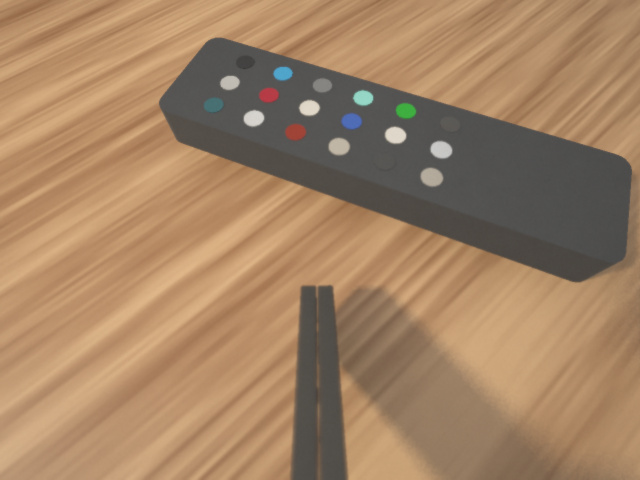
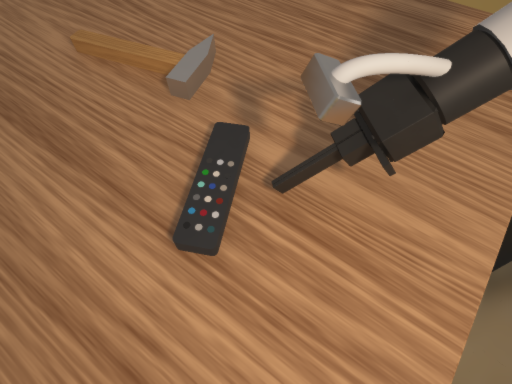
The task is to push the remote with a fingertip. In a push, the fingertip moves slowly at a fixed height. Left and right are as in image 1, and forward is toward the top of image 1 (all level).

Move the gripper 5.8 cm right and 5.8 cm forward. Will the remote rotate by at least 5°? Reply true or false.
true

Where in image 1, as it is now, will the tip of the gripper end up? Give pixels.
[482, 151]
